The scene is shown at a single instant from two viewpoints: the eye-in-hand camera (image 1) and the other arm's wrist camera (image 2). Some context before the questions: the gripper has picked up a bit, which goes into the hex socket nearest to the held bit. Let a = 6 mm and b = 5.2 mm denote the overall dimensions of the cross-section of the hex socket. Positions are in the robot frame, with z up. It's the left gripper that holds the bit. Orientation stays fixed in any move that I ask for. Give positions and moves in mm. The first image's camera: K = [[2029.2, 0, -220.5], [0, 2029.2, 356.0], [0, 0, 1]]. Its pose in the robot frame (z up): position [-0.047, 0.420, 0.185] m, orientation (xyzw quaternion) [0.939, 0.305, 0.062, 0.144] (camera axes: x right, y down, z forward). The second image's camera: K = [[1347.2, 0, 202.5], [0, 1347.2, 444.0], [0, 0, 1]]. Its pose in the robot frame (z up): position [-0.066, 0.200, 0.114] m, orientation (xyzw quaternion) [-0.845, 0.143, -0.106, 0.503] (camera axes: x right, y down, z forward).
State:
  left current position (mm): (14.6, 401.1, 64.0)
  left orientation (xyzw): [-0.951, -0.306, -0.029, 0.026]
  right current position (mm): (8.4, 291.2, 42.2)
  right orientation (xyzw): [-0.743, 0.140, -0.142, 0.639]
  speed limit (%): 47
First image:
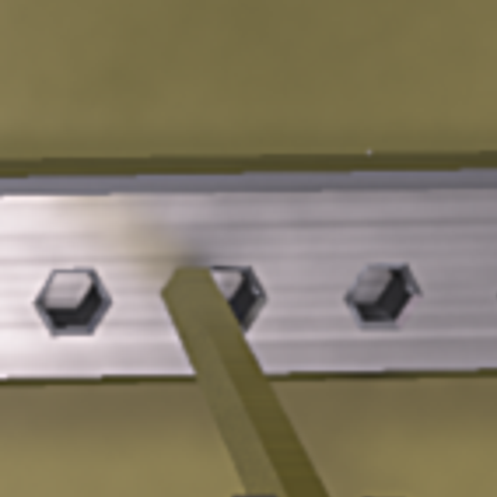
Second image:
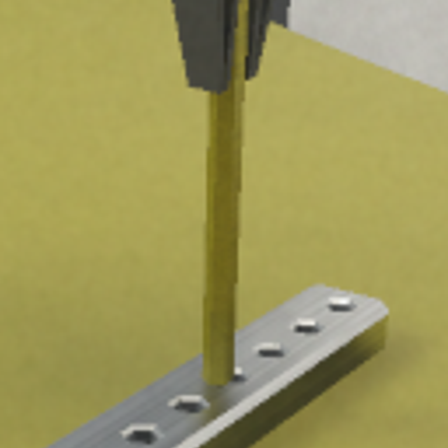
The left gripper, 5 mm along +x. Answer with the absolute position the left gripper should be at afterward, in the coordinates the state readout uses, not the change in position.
(19.6, 401.1, 64.0)
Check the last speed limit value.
47%
